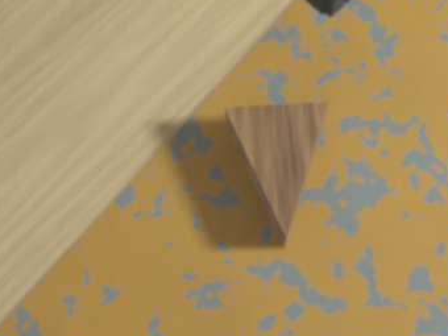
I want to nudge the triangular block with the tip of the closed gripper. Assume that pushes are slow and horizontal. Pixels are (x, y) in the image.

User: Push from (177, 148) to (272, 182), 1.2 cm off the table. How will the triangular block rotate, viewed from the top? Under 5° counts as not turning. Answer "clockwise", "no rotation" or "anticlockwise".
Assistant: anticlockwise

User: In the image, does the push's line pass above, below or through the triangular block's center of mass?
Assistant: Below it

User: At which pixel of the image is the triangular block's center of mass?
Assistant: (279, 155)

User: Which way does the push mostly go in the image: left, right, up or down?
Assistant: right
